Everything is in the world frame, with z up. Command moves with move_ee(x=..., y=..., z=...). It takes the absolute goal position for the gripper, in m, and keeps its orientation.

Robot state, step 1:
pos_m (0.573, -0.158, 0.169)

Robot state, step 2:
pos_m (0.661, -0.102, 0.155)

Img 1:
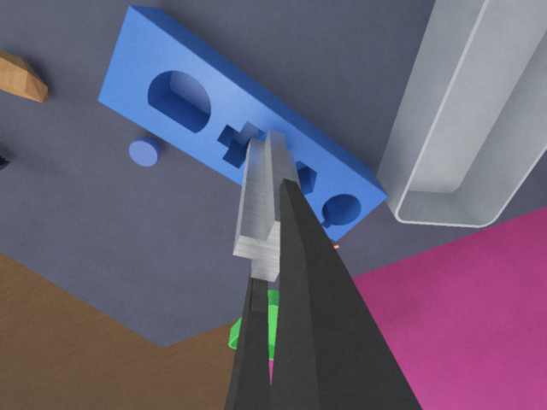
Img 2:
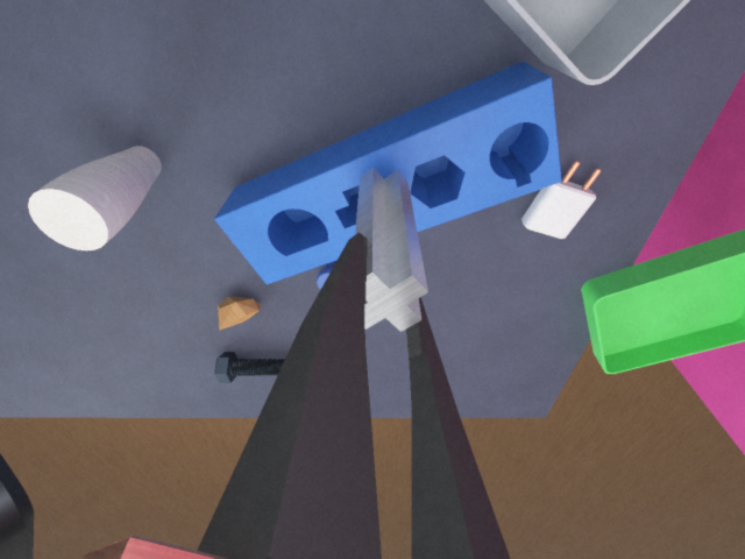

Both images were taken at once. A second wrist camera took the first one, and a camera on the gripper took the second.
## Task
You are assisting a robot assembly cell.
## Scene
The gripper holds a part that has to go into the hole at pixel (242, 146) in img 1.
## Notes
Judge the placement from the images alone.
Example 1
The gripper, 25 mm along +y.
move_ee(x=0.661, y=-0.077, z=0.155)
